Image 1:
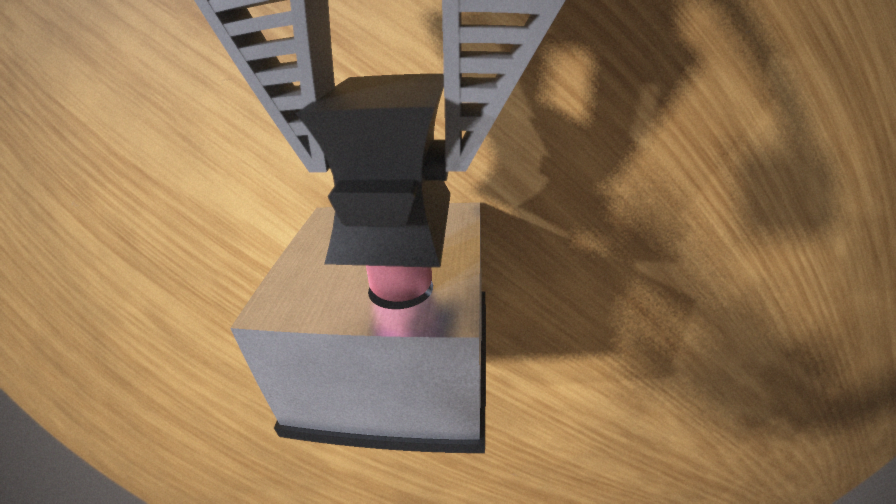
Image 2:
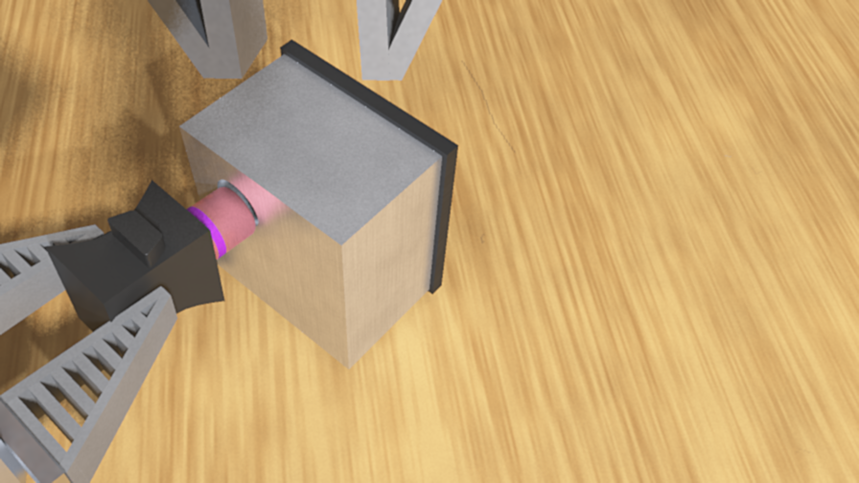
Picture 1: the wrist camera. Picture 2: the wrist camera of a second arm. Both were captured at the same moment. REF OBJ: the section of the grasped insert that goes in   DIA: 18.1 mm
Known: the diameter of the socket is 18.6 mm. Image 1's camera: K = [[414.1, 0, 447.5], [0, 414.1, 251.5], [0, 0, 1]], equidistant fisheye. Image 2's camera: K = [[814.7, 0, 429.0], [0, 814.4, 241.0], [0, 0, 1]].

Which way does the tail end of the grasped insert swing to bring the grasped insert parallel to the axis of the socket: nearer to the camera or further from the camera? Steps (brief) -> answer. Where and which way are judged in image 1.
If it were straight, the grasped insert would be seen about 55° from end-on
It's seen about 52° from end-on
Its tail end leans 55 - 52 = 3° nearer to the camera, so its tip points further from the camera
Answer: further

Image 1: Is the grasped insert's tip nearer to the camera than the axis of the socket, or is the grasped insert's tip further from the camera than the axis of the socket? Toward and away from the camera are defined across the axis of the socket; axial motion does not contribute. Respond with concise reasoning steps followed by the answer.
Image 1: tip at (400, 281), socket at (400, 288)
Image 2: tip at (237, 209), socket at (237, 203)
Let g be the gap along the axis, d the offset away from image 1's camera, and s the offset to the right in image 1
s ≈ 0.3 mm
In image 1 it looks 1.9 mm out along the axis: 0.81 g + 0.58 d = 1.9
In image 2 it looks 1.5 mm across the axis (down is positive): 0.75 d - 0.66 s = 1.5
Solving: g = 0.7 mm, d = 2.3 mm
Answer: further

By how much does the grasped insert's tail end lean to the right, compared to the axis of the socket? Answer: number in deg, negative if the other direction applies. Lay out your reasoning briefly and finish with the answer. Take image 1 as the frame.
Tip at (400, 281)
50 mm back along its center line: (384, 107)
If it were straight, that would be at (378, 105)
The difference has a component of 6.0 px to the right
At about 4.34 px/mm, that's 6.0 / 4.34 = 1.4 mm
Its tail end leans asin(1.4 / 50) = 2° that way, so its tip points to the left
Answer: 2
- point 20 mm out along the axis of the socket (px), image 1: (391, 225)
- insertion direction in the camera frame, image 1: [0.06, 0.85, 0.52]
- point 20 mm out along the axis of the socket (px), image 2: (189, 241)
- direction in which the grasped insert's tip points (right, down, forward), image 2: [0.66, -0.56, 0.50]
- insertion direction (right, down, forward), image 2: [0.63, -0.61, 0.48]
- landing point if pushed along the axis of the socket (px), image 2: (239, 208)
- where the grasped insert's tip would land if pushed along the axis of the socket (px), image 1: (400, 283)

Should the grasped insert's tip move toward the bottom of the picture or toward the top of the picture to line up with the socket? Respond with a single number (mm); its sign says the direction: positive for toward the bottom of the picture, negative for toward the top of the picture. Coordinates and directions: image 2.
-1.5

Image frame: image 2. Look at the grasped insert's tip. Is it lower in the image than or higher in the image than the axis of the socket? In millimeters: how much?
lower, 1.5 mm

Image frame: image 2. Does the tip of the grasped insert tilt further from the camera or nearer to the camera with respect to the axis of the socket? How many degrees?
further, 1°
